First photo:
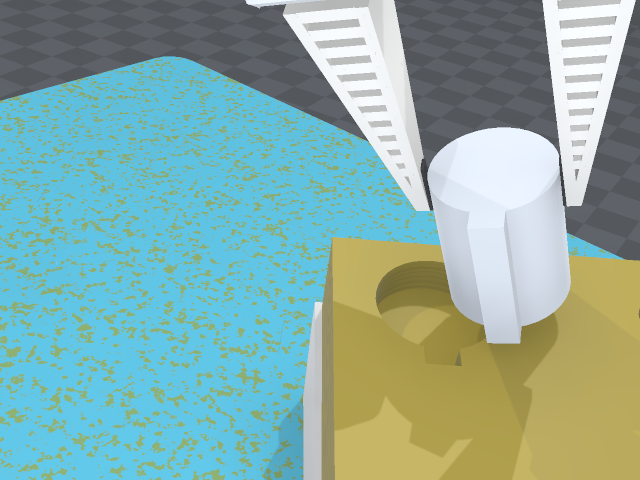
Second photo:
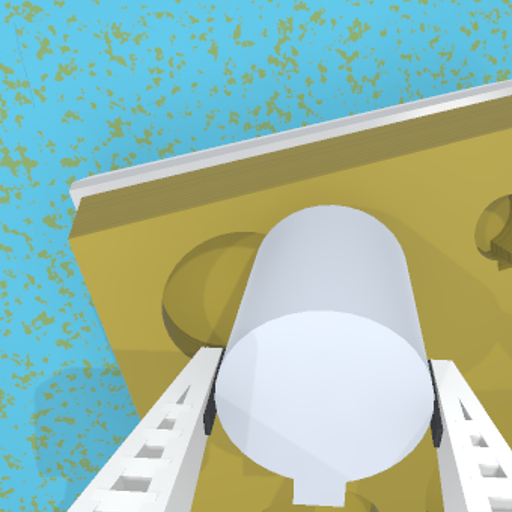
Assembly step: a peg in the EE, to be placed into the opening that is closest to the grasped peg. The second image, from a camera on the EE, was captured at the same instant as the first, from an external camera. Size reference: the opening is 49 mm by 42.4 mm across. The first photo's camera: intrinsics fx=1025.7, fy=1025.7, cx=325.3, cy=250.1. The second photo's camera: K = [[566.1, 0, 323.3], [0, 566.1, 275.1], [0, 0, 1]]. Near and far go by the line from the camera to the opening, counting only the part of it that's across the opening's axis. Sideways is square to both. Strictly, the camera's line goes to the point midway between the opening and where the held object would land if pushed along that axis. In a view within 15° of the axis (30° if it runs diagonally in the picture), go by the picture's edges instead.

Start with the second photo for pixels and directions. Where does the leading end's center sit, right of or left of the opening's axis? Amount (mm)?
right, 24.7 mm
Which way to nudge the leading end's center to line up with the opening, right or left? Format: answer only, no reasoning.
left
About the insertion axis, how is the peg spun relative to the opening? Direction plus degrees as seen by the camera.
CW 12°
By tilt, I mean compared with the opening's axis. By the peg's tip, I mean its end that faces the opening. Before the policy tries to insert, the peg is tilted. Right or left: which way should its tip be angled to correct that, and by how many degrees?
Left, 18 degrees
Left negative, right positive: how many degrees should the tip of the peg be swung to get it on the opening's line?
-18°
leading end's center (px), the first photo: (509, 283)
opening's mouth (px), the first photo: (436, 303)
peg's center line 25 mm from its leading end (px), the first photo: (501, 230)
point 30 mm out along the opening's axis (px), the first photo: (453, 239)
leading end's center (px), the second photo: (330, 277)
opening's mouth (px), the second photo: (241, 304)
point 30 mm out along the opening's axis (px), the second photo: (261, 361)
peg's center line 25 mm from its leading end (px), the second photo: (327, 328)
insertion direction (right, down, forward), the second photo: [-0.28, -0.40, 0.87]
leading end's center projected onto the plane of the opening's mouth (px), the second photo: (322, 266)
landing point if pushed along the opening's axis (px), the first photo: (504, 299)
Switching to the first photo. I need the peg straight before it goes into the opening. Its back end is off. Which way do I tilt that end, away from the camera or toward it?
Away from the camera.
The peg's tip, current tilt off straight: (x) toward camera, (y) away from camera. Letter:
y
